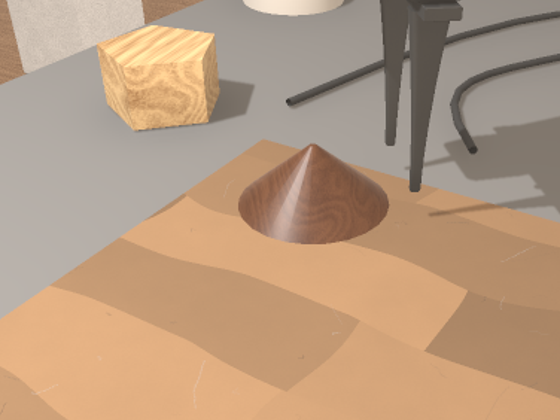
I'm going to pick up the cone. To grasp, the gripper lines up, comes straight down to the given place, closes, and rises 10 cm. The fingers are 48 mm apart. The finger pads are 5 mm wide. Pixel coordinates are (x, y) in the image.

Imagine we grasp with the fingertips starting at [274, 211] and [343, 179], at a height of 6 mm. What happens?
A finger hits the cone on the way in.
